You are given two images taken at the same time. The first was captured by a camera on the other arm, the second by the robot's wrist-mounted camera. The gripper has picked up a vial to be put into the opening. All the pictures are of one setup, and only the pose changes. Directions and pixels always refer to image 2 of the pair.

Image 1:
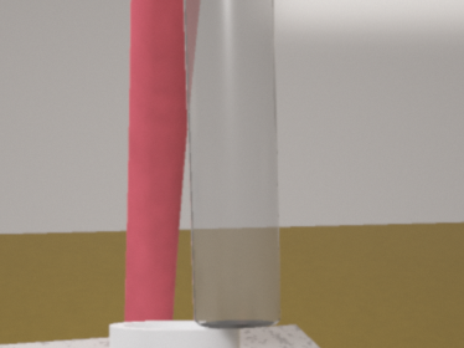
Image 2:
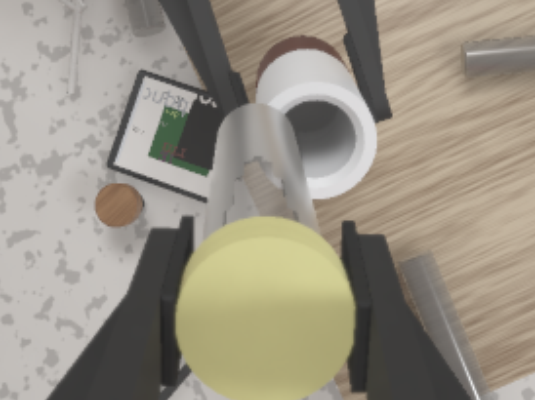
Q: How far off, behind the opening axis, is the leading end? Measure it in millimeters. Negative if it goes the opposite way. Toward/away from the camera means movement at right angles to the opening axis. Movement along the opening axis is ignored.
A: -2.0
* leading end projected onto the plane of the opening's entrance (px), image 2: (256, 140)
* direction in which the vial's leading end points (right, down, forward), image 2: [-0.01, -0.19, 0.98]

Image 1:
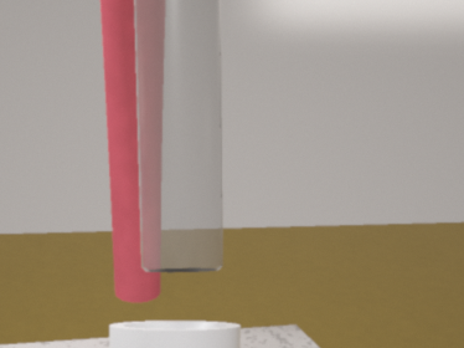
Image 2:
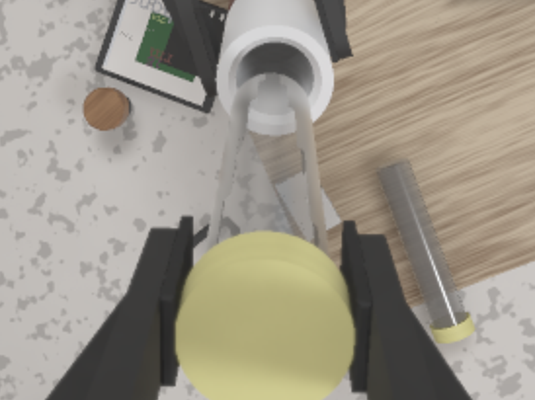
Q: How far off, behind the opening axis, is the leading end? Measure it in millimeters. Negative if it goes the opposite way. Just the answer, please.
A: 2.7
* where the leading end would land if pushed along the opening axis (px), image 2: (271, 91)
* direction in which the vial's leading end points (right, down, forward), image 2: [0.03, -0.29, 0.96]
